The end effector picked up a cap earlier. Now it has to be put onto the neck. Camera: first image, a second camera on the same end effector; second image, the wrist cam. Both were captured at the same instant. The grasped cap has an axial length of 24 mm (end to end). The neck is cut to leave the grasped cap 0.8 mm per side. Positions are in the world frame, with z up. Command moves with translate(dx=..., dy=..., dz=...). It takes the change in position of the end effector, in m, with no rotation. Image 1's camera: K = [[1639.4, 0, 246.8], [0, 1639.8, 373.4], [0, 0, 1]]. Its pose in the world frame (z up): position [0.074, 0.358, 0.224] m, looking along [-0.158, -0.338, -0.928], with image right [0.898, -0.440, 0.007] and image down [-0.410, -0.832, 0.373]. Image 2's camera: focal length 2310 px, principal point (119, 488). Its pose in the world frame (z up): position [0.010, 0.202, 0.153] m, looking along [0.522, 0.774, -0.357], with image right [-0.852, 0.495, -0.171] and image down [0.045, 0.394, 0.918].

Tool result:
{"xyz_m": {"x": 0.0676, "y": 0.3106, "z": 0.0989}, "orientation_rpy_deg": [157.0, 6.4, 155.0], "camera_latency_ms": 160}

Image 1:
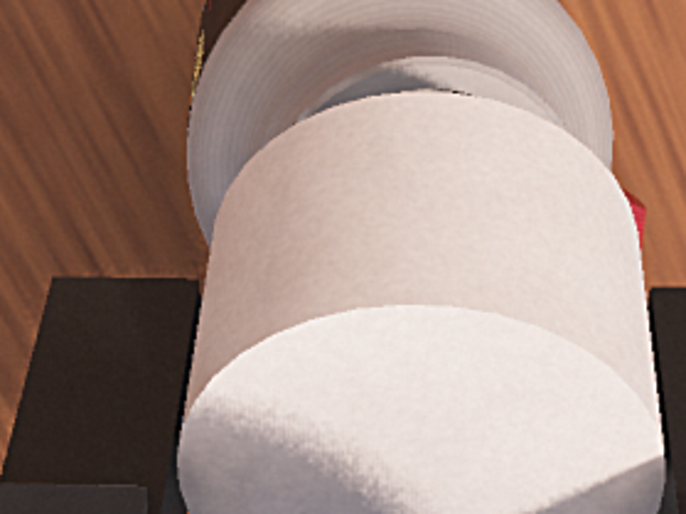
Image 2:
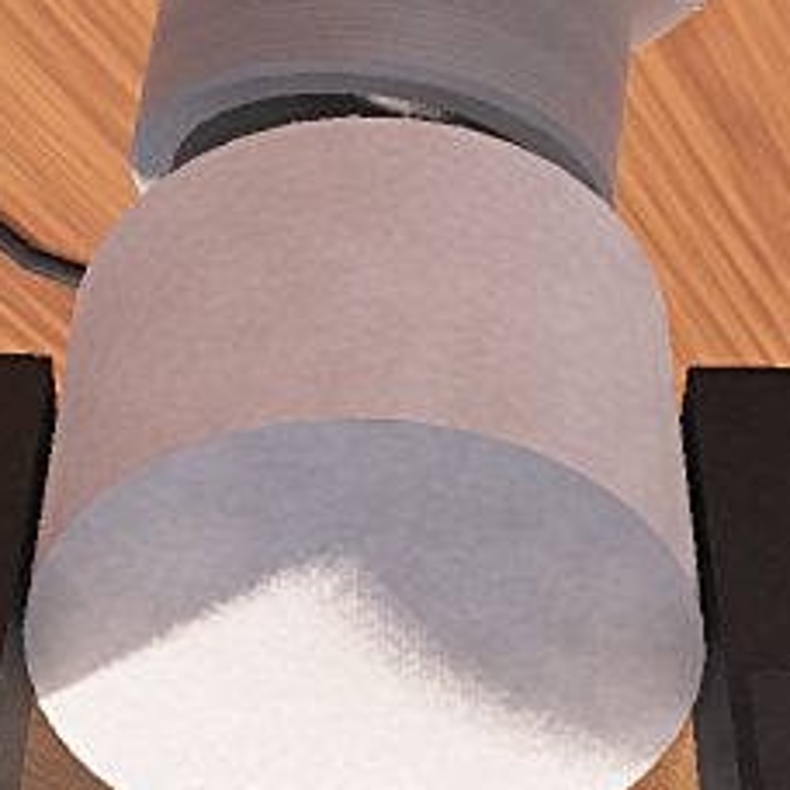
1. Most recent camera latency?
160 ms

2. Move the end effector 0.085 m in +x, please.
translate(dx=0.0850, dy=0.0000, dz=0.0000)

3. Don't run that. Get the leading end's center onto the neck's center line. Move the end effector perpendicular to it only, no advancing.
translate(dx=0.0014, dy=-0.0003, dz=0.0000)
